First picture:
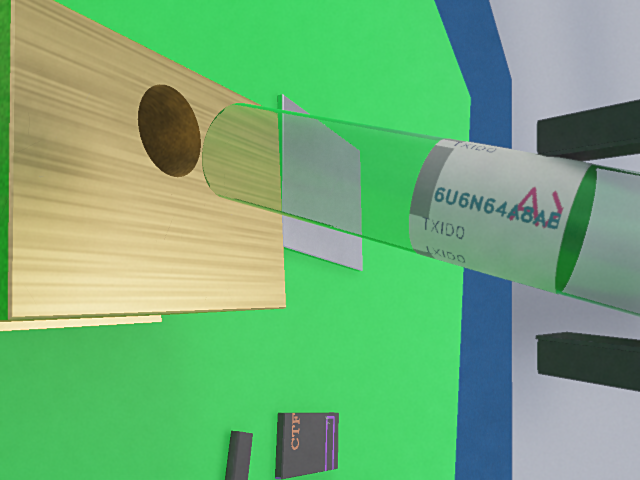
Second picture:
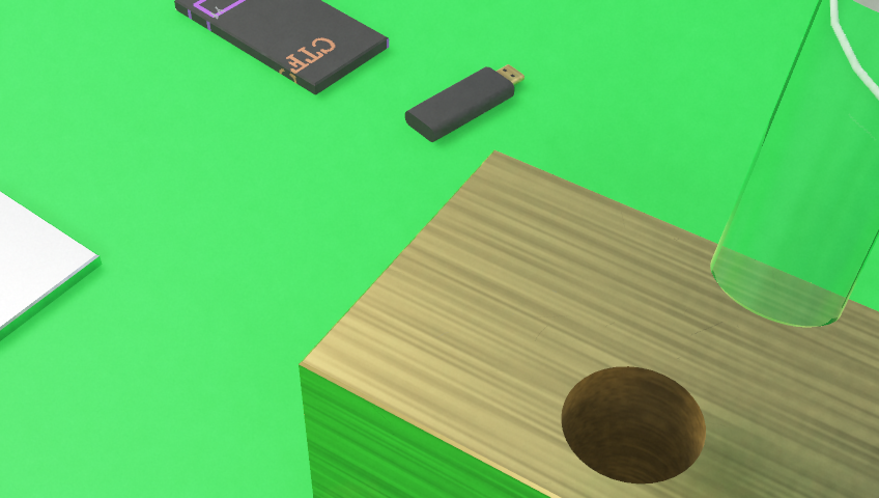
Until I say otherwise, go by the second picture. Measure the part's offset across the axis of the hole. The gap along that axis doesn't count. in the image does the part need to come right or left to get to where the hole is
left
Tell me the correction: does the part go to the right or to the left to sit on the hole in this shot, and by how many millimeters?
To the left, 18.1 millimeters
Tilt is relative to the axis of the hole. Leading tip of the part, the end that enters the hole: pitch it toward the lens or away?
Away
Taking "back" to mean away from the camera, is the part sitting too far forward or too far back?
too far back
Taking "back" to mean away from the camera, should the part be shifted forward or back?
forward
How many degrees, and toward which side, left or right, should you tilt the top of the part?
8 degrees, left
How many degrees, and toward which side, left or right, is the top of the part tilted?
8 degrees, right
